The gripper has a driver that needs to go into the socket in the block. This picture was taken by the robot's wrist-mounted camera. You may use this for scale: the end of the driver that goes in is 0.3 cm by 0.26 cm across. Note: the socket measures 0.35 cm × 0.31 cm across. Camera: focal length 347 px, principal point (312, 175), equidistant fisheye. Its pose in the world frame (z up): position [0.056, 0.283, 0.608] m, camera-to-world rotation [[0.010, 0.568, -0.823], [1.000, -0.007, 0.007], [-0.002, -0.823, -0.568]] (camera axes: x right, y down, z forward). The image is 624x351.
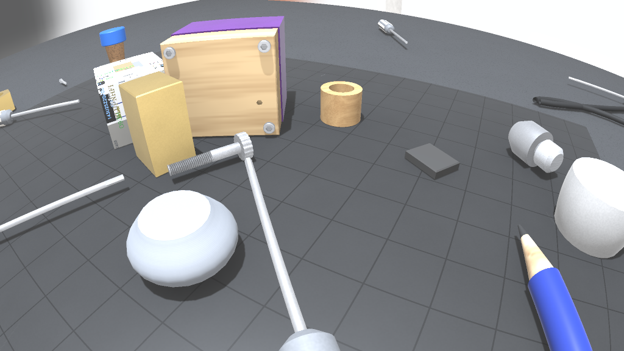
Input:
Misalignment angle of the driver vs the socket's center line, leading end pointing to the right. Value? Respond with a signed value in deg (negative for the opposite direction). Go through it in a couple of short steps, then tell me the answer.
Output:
Leading end at (248, 160)
50 mm back along its center line: (273, 247)
If it were straight, that would be at (225, 251)
The difference has a component of 45.9 px to the right
At about 3.39 px/mm, that's 45.9 / 3.39 = 13.5 mm
Its rear end leans asin(13.5 / 50) = 16° that way, so its leading end points to the left
=> -16
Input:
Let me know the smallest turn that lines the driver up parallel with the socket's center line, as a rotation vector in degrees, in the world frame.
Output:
[0, 0, -17]
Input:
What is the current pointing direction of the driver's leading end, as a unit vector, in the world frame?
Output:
[-0.96, -0.29, 0.01]
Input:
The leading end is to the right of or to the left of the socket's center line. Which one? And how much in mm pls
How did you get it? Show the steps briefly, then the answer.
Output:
Leading end at (248, 160), socket at (259, 102)
Gap along the axis ≈ 60.0 mm
Pushed straight in, it lands at (264, 102)
Its miss has a component of 4.5 px to the right
Scale that way ≈ 1.79 px/mm
Offset = 4.5 / 1.79 = 2.5 mm
=> Right, 2.5 mm
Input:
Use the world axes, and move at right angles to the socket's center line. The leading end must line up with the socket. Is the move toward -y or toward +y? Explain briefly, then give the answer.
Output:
Move to the right ≈ -2.5 mm, along [0.00, 0.94, -0.33]
Move away from the viewer ≈ 0.7 mm, along [0.00, -0.33, -0.94]
y: -2.5 × 0.94 + 0.7 × -0.33 = -2.6 mm
=> -y
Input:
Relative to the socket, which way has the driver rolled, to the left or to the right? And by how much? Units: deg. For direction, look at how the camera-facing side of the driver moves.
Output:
Hard to tell from this view: somewhere between 25° left and 22° right. A closer look or another angle would help.
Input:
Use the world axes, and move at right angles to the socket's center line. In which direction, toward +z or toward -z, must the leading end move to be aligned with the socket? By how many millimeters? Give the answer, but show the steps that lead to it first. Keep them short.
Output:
Move to the right ≈ -2.5 mm, along [0.00, 0.94, -0.33]
Move away from the viewer ≈ 0.7 mm, along [0.00, -0.33, -0.94]
z: -2.5 × -0.33 + 0.7 × -0.94 = 0.2 mm
=> +z, 0.2 mm
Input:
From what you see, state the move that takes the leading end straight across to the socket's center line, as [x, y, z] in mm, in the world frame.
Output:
[0.0, -2.6, 0.2]
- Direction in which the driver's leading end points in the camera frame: [-0.29, -0.55, 0.78]
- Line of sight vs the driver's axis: 32°
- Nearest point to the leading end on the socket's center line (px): (241, 159)
